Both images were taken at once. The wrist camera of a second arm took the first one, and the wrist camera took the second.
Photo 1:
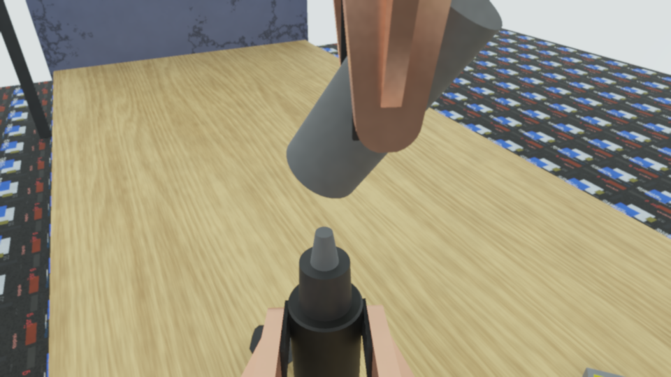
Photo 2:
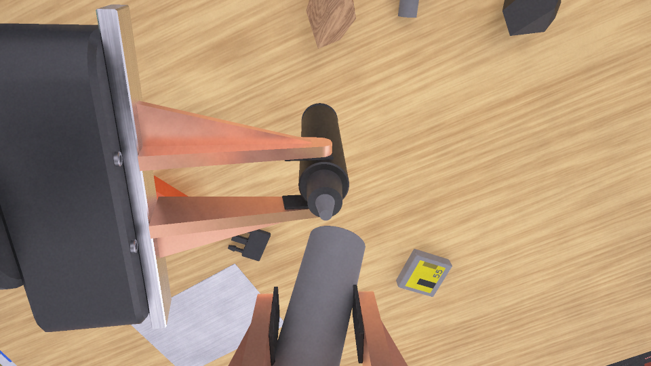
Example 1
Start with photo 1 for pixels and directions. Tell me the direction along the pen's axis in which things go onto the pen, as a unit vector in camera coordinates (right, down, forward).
[0.00, 0.83, 0.56]
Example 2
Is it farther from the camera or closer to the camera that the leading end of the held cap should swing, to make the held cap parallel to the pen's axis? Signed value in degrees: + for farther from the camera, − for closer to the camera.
-16.5
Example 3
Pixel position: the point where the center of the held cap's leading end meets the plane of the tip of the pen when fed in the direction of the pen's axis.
[323, 223]
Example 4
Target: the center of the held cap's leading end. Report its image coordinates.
[321, 166]
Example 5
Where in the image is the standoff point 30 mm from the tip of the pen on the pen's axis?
[321, 113]
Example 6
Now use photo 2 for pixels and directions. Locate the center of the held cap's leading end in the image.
[337, 240]
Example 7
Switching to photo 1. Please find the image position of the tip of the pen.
[324, 232]
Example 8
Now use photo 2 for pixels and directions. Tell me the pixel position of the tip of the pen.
[325, 215]
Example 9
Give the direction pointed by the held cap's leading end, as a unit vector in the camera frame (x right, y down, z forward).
[0.24, -0.80, 0.55]
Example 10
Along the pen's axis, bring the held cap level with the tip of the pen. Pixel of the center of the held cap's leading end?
[335, 214]
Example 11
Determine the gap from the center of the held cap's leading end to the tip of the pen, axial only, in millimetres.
15.9
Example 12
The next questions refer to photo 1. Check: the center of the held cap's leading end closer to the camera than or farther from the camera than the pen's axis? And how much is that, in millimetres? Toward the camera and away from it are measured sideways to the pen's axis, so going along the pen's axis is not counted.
3.1 mm farther
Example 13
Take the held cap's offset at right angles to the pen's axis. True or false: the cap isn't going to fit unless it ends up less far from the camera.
True
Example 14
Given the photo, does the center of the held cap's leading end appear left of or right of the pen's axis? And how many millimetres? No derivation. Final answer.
0.2 mm left
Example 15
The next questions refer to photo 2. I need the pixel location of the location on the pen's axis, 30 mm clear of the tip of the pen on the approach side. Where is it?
[329, 268]
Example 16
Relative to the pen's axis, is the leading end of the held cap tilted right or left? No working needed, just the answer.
Right
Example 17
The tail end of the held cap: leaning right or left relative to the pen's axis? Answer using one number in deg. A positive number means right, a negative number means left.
-17.6
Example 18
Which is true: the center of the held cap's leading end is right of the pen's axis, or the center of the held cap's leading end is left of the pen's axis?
Right
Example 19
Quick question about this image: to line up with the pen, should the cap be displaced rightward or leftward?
It should be displaced leftward.
